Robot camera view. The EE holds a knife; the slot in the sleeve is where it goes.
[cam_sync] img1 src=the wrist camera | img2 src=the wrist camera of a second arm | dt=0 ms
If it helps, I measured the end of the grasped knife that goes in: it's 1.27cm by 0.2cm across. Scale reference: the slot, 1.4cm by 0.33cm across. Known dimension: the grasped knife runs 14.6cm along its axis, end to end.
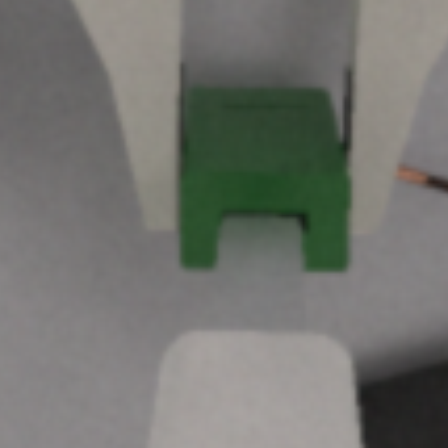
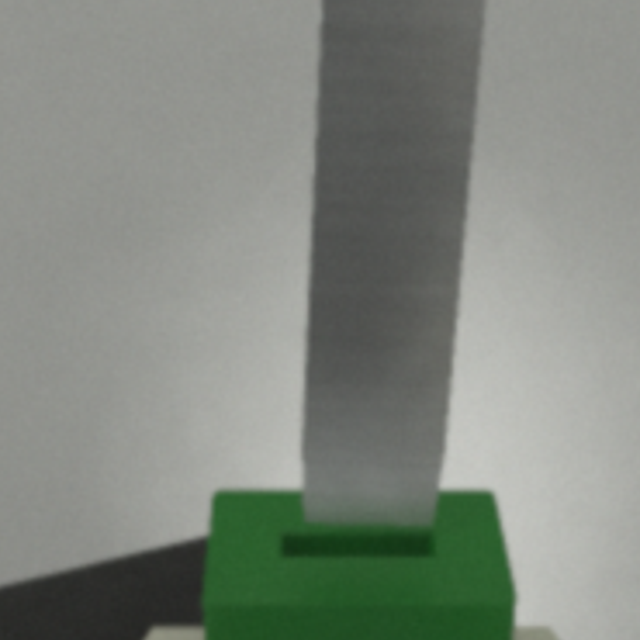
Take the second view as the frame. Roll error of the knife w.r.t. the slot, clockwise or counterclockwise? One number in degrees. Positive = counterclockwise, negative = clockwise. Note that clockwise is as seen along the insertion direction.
0

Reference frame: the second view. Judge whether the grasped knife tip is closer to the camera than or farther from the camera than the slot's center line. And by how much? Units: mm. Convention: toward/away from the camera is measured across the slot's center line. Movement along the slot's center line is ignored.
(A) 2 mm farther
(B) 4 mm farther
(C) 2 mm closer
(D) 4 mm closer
C

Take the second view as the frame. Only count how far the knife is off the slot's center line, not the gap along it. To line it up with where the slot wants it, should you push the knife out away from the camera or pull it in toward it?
Push out

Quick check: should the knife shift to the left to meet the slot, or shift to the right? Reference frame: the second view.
It should shift to the left.

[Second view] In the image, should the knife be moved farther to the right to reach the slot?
No

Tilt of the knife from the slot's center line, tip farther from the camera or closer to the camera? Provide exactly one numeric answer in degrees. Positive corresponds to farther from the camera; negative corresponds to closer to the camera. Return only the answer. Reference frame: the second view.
1

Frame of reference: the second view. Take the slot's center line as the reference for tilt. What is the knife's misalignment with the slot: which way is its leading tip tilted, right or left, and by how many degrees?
Left, 2 degrees

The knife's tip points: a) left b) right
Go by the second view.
a

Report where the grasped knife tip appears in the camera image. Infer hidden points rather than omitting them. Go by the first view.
(260, 219)

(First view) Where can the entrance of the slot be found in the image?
(265, 222)

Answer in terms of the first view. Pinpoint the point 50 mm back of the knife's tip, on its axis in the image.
(258, 334)

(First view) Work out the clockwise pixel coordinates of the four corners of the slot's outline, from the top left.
(222, 212), (308, 213), (307, 232), (222, 231)

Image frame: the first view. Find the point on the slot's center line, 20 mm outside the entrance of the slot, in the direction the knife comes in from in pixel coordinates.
(268, 265)

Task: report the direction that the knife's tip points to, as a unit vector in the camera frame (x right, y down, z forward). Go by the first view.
[0.05, -0.21, 0.98]

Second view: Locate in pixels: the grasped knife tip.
(367, 520)

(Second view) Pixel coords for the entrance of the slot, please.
(357, 543)

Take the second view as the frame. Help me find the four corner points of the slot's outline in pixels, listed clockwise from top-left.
(281, 532), (430, 532), (433, 554), (281, 554)

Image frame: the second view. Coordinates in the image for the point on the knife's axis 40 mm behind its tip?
(395, 110)

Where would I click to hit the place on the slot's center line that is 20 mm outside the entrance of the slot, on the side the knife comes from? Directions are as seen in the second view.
(361, 354)

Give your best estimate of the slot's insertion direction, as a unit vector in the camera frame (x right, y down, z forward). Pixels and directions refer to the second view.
[-0.01, 0.94, 0.35]

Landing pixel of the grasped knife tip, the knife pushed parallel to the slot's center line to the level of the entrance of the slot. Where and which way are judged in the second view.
(366, 556)

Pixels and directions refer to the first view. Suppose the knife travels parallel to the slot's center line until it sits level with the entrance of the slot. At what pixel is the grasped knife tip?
(260, 211)
